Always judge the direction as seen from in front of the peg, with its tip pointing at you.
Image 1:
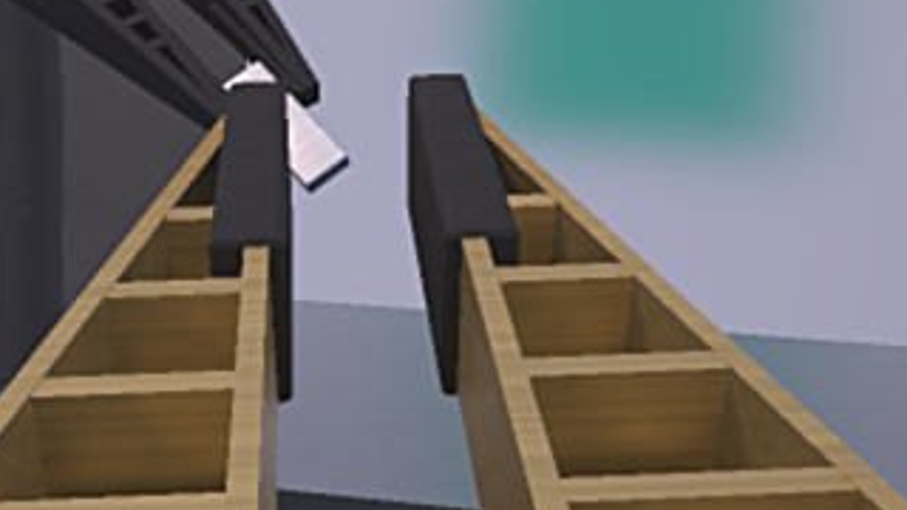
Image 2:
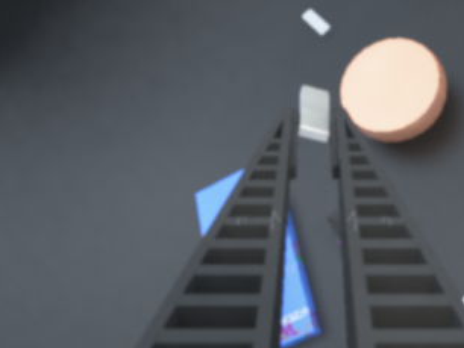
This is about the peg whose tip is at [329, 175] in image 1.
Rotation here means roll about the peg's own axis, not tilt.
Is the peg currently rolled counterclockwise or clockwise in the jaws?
Counterclockwise

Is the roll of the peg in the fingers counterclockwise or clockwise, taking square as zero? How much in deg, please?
Counterclockwise, 15°

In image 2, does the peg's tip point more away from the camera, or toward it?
Away
